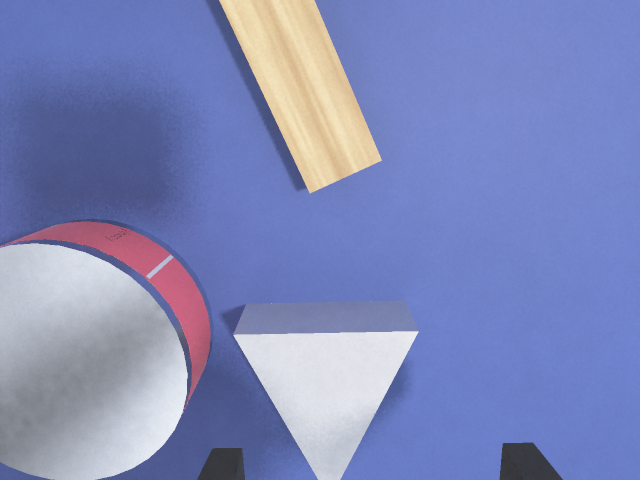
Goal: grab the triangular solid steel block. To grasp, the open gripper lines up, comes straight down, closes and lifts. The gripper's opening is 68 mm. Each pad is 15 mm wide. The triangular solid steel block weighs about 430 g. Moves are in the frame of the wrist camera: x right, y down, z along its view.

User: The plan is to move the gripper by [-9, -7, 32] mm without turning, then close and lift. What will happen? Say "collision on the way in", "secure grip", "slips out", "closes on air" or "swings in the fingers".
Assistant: closes on air
